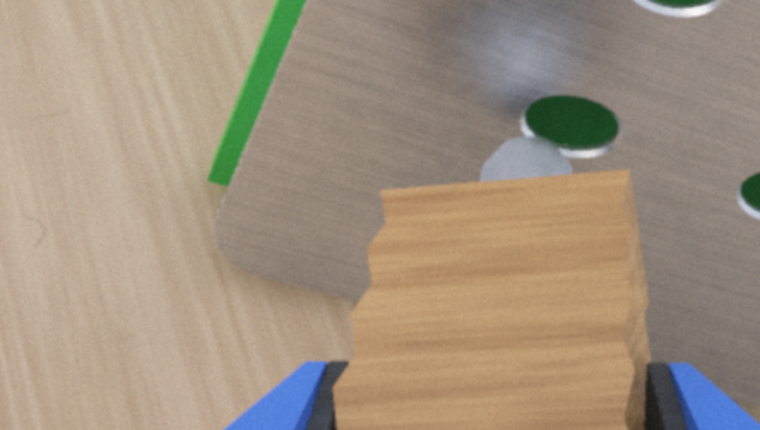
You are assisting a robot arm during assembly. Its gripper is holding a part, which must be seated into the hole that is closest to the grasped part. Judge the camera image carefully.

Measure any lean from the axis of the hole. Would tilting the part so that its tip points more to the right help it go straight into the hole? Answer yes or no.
no
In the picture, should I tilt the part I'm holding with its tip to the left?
Yes
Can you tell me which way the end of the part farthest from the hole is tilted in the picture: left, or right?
Left
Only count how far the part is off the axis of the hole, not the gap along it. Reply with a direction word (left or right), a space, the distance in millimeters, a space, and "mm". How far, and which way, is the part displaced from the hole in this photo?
left 7 mm
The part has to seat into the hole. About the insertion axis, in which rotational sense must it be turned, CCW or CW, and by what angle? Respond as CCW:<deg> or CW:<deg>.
CW:34.6
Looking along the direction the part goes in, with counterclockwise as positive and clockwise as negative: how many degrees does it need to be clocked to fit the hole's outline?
-34.6°
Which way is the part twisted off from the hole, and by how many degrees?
Counterclockwise, 34.6°
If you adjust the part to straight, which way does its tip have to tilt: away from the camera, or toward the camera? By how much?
Toward the camera, 5.3 degrees
